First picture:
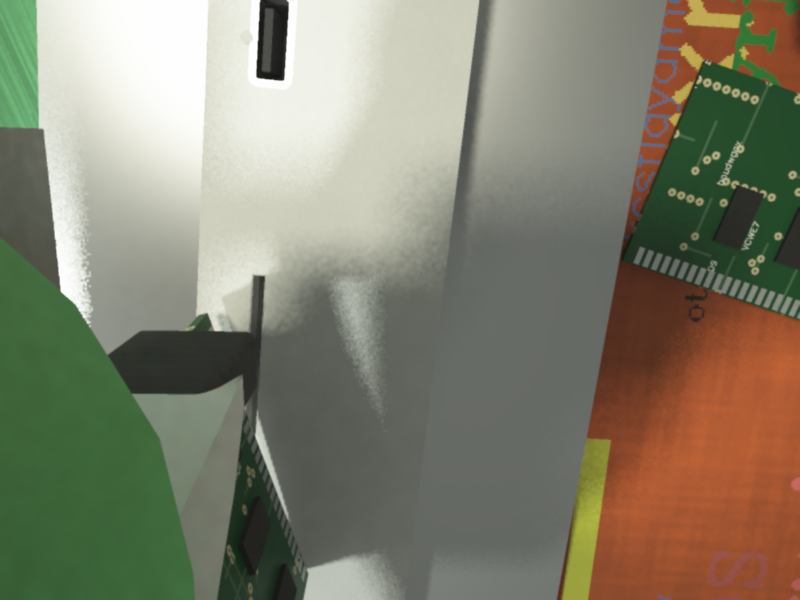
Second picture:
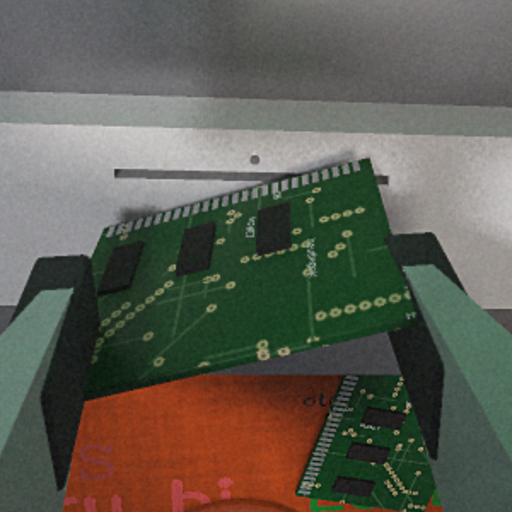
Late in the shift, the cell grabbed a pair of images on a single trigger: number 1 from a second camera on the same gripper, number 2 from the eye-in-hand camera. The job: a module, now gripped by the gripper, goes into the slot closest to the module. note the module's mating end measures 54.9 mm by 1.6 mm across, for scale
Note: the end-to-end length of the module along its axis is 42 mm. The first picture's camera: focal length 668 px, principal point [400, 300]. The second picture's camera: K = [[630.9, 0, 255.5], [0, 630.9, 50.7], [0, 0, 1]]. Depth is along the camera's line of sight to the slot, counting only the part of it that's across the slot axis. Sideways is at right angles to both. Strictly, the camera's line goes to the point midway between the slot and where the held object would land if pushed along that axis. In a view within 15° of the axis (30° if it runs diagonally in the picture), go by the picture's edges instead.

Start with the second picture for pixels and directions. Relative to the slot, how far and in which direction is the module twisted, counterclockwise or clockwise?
It's twisted 21° counterclockwise.
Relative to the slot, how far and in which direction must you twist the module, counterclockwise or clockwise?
Twist it 21° clockwise.
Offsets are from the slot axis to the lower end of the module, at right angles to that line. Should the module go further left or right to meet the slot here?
right
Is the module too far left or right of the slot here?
left
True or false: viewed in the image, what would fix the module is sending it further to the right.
True
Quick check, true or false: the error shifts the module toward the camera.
False
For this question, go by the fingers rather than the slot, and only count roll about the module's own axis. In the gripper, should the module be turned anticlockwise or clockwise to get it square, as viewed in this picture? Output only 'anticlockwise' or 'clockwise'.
clockwise
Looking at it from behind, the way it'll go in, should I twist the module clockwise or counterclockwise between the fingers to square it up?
clockwise
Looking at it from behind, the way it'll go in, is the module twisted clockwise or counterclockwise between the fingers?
counterclockwise
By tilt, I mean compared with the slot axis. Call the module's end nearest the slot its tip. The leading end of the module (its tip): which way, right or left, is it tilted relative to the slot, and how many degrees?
Right, 5°
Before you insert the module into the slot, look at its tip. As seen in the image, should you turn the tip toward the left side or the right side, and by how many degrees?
The left side, 5 degrees
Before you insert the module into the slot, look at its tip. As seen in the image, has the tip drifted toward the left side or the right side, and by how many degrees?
The right side, 5 degrees
